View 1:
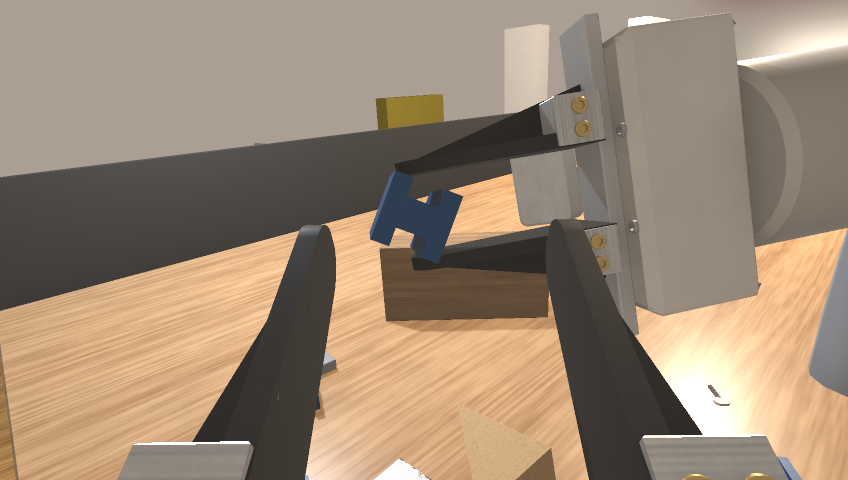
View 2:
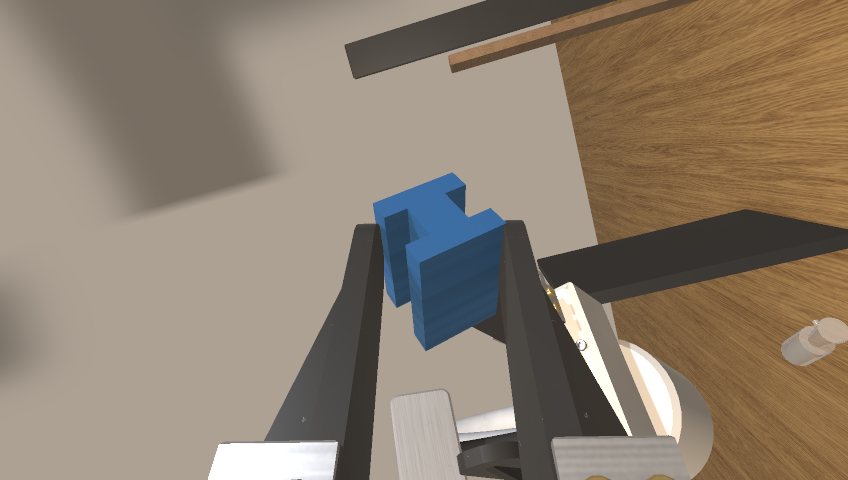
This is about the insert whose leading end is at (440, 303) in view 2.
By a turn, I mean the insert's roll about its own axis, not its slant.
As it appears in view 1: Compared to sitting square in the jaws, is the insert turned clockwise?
yes

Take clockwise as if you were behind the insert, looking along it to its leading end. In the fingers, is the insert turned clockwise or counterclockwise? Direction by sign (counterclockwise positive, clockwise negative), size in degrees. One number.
30.5

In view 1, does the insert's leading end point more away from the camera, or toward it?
toward

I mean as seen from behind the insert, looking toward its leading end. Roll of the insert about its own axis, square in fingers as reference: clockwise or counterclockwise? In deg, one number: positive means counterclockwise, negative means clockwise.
30.5
